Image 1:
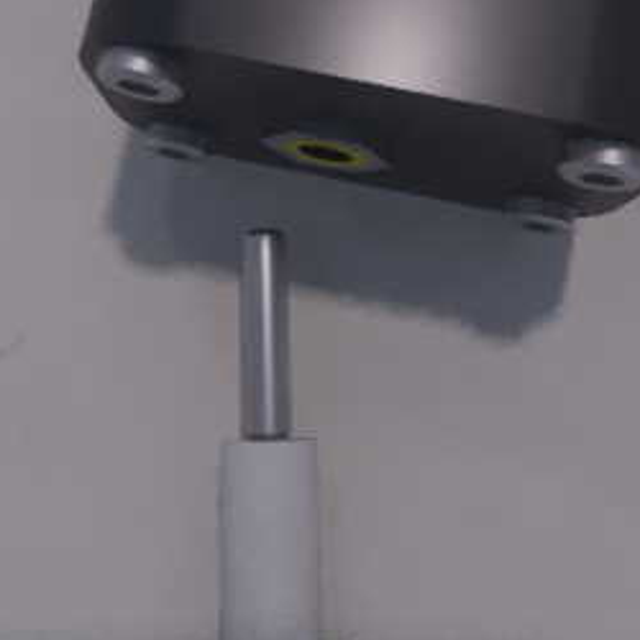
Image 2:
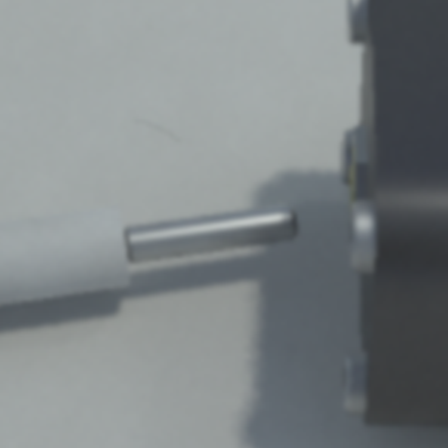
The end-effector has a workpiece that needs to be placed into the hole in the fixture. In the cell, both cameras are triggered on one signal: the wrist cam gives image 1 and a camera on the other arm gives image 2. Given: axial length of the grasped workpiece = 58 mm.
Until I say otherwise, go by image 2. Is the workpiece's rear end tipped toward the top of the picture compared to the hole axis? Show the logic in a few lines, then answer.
Tip at (295, 221)
20 mm back along its center line: (104, 248)
If it were straight, that would be at (103, 218)
The difference has a component of 29.9 px toward the bottom of the picture
At about 9.6 px/mm, that's 29.9 / 9.6 = 3.1 mm
Its rear end leans asin(3.1 / 20) = 9° that way, so its tip points toward the top of the picture
Answer: No
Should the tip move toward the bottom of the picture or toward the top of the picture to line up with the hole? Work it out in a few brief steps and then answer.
Tip at (295, 221), hole at (352, 180)
Gap along the axis ≈ 5.7 mm
Pushed straight in, it lands at (349, 222)
Its miss has a component of 42.0 px toward the bottom of the picture
Scale that way ≈ 9.72 px/mm
Offset = 42.0 / 9.72 = 4.3 mm
Answer: Up
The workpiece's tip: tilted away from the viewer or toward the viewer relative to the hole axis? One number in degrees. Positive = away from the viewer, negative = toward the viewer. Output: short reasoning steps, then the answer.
If it were straight, the workpiece would be seen about 90° from end-on
It's seen about 81° from end-on
Its rear end leans 90 - 81 = 9° toward the viewer, so its tip points away from the viewer
Answer: 9
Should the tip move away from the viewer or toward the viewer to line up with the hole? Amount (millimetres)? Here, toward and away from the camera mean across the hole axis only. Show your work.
Image 2: tip at (295, 221), hole at (352, 180)
Image 1: tip at (264, 231), hole at (325, 153)
Let g be the gap along the axis, d the offset away from image 2's camera, and s the offset downward in image 2
s ≈ 4.3 mm
In image 2 it looks 6.0 mm out along the axis: 1.0 g + 0.03 d = 6.0
In image 1 it looks -3.9 mm across the axis (right is positive): -0.72 d + 0.7 s = -3.9
Solving: g = 5.7 mm, d = 9.6 mm
Answer: Toward, 9.6 mm
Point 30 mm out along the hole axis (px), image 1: (245, 539)
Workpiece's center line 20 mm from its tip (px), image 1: (269, 464)
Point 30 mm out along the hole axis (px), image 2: (46, 174)
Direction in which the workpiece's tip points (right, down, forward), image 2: [0.96, -0.15, 0.22]
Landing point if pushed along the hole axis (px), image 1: (277, 170)
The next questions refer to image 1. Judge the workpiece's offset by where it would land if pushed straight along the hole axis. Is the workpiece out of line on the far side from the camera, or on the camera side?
On the far side from the camera, 9.9 mm.
